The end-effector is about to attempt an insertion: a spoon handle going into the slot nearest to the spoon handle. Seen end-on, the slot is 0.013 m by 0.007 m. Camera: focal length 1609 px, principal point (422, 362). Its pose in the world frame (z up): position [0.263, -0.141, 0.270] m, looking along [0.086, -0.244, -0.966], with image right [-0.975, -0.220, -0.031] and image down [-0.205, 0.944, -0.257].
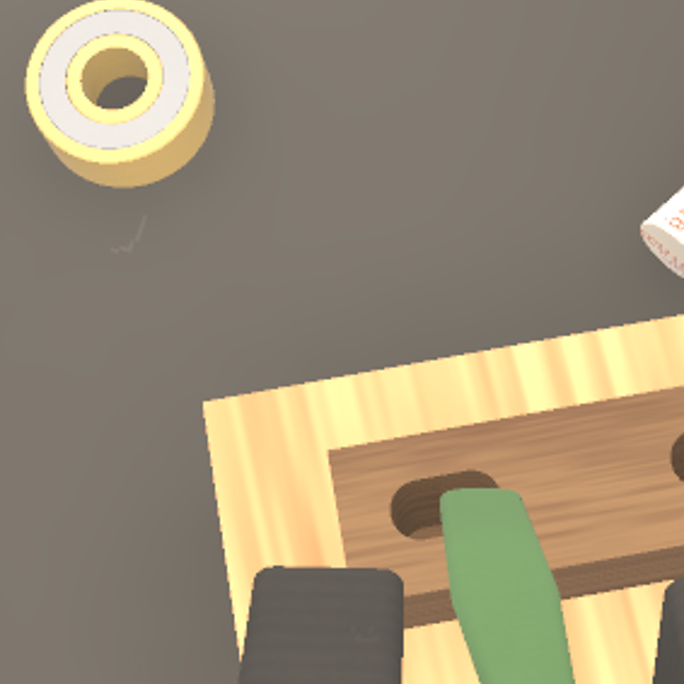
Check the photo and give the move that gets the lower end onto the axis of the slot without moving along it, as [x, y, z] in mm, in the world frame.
[4.0, -0.5, 0.0]
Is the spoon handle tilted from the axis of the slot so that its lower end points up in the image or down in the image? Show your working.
Lower end at (479, 495)
50 mm back along its center line: (510, 617)
If it were straight, that would be at (480, 380)
The difference has a component of 229.0 px down in the image
At about 12.92 px/mm, that's 229.0 / 12.92 = 17.7 mm
Its rear end leans asin(17.7 / 50) = 21° that way, so its lower end points up in the image
Answer: Up
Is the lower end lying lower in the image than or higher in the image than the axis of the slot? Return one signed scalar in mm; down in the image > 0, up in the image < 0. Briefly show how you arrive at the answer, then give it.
Lower end at (479, 495), slot at (446, 505)
Gap along the axis ≈ 13.6 mm
Pushed straight in, it lands at (478, 516)
Its miss has a component of 12.1 px down in the image
Scale that way ≈ 8.59 px/mm
Offset = 12.1 / 8.59 = 1.4 mm
Answer: 1.4
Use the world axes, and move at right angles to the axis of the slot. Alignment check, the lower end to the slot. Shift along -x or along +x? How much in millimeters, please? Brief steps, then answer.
Move right ≈ -3.8 mm, along [-0.98, -0.22, 0.00]
Move down in the image ≈ -1.4 mm, along [-0.22, 0.98, 0.00]
x: -3.8 × -0.98 + -1.4 × -0.22 = 4.0 mm
Answer: 4.0 mm +x
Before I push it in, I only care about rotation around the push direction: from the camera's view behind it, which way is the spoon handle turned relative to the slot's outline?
Clockwise
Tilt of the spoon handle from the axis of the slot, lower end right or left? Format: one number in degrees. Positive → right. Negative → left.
-2
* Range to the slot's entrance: 18.7 cm
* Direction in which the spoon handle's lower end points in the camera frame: [-0.01, -0.10, 0.99]
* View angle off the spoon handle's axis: 11°
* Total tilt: 21°
